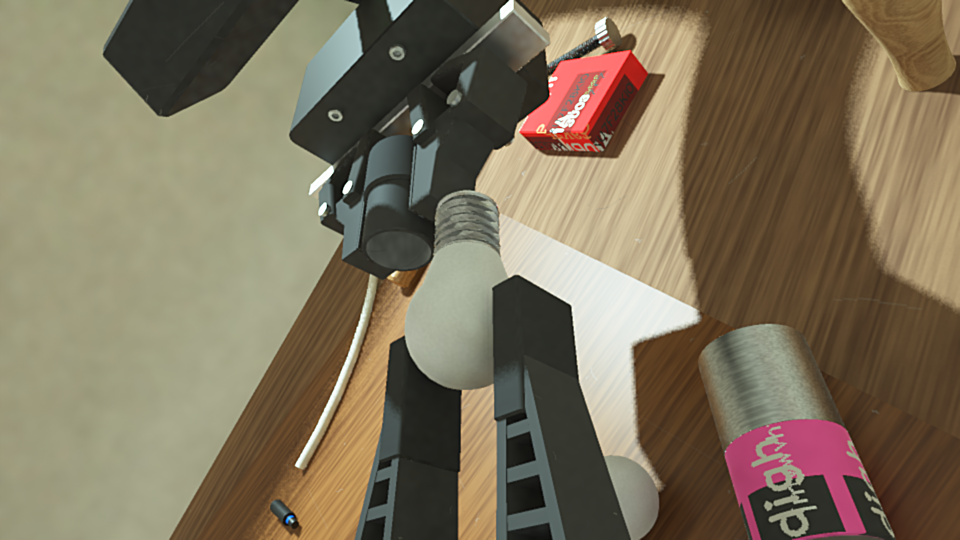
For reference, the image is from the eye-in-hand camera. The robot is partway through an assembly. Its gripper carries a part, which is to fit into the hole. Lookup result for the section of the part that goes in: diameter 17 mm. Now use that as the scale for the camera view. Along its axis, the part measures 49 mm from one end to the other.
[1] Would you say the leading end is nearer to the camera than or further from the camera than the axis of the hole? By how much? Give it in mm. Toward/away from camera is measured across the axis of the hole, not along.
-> Nearer, 20.2 mm

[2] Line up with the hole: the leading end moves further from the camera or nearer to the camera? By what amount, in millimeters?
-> Further, 20.2 mm

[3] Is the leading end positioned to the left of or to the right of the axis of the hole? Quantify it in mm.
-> Right, 18.2 mm

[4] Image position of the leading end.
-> (467, 210)

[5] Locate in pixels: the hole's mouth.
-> (398, 251)

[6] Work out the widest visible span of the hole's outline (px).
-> 65 px

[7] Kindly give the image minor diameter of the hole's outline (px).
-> 38 px

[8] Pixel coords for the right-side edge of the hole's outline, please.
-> (430, 253)

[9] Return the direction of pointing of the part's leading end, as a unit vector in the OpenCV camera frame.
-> [-0.01, -0.82, 0.57]

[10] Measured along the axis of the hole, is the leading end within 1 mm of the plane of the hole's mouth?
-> Yes

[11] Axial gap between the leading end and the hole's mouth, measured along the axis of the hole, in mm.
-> 0.2 mm

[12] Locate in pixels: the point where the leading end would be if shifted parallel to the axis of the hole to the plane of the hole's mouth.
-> (467, 209)

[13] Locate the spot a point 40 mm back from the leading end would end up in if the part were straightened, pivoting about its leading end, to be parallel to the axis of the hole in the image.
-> (465, 346)

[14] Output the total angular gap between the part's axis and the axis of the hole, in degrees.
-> 0°
